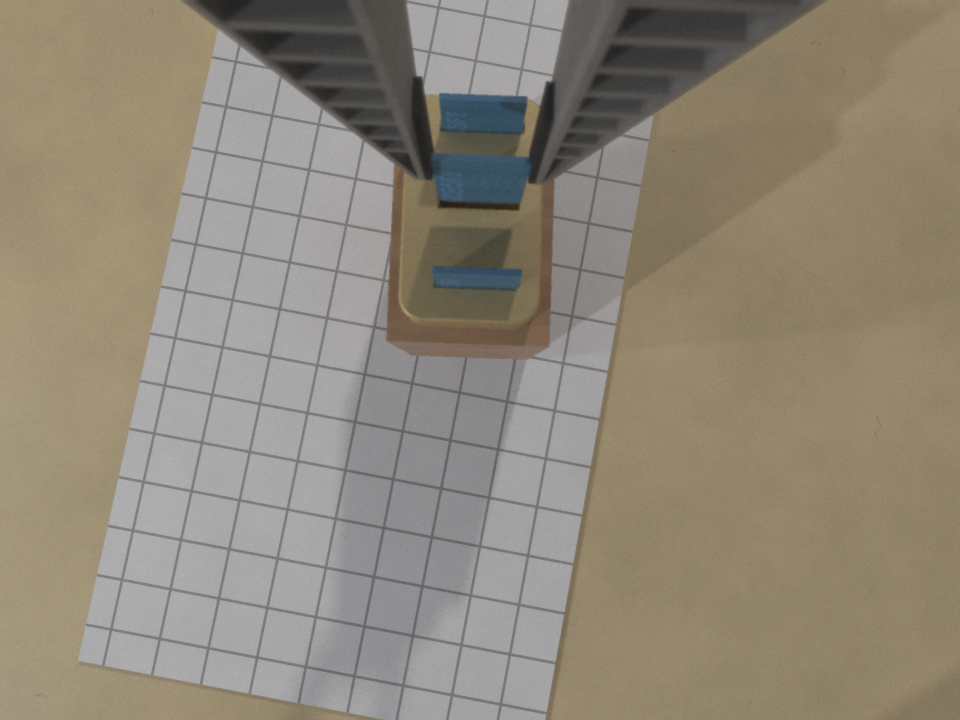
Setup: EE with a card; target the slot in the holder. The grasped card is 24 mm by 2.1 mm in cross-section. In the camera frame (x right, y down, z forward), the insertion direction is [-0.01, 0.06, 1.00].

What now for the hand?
It's lined up and straight, so slide it straight in.
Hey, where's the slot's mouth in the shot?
x=479, y=204
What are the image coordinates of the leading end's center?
x=479, y=198
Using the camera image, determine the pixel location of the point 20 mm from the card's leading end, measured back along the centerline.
x=480, y=175
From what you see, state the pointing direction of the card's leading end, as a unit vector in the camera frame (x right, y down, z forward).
[-0.01, 0.06, 1.00]
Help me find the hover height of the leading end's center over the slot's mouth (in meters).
0.0063
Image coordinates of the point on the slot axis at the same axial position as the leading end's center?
x=479, y=198
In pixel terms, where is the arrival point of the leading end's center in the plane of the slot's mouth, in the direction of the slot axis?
x=479, y=204
